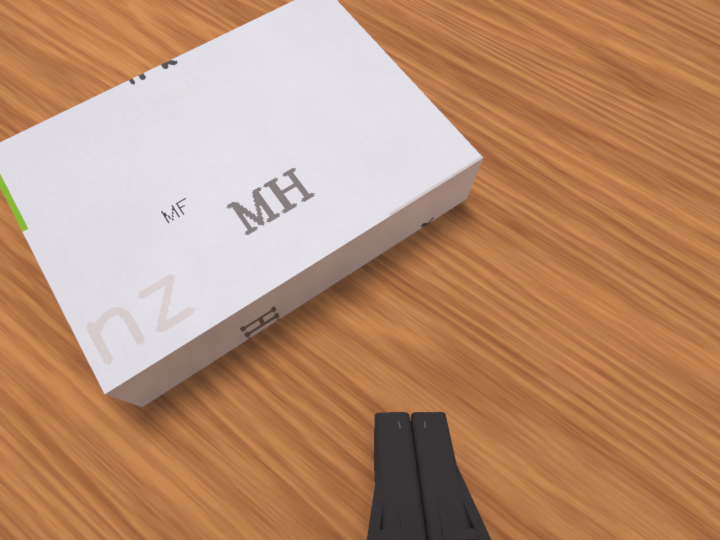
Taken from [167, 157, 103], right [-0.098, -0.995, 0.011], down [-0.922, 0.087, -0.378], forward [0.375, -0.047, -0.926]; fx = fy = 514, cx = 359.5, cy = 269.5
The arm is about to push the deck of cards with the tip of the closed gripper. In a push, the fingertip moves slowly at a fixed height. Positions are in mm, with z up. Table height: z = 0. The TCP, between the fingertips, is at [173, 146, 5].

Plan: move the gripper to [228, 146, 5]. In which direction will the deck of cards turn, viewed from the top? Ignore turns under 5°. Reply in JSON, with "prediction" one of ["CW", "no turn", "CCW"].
{"prediction": "CCW"}
